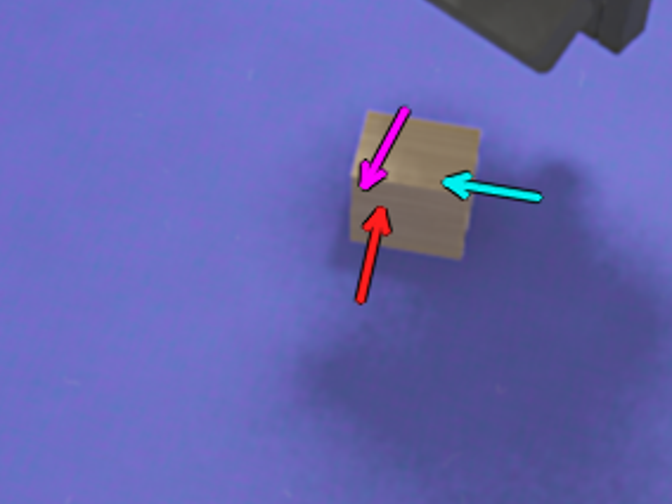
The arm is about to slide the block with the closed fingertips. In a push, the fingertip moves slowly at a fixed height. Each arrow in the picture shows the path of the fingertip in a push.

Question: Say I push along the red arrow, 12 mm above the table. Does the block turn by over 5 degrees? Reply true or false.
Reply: true
